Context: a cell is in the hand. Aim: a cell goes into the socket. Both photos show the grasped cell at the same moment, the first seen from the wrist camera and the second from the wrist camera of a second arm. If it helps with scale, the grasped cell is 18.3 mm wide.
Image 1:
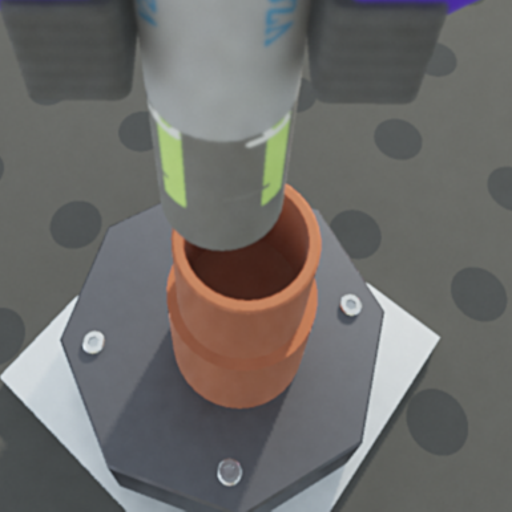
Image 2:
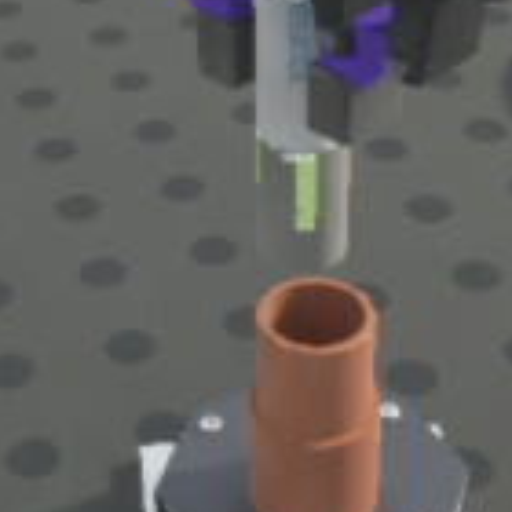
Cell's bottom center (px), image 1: (221, 193)
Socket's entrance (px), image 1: (246, 237)
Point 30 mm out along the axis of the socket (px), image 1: (253, 144)
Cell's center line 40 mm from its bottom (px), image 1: (222, 17)
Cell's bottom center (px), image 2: (301, 247)
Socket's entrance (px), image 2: (315, 313)
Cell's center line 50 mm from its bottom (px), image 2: (303, 37)
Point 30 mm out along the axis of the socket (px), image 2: (316, 198)
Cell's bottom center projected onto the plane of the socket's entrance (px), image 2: (301, 304)
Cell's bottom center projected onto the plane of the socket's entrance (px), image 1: (221, 236)
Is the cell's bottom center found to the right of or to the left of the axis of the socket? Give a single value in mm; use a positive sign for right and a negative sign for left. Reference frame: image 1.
-4
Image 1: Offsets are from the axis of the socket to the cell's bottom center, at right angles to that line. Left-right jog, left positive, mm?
-4 mm
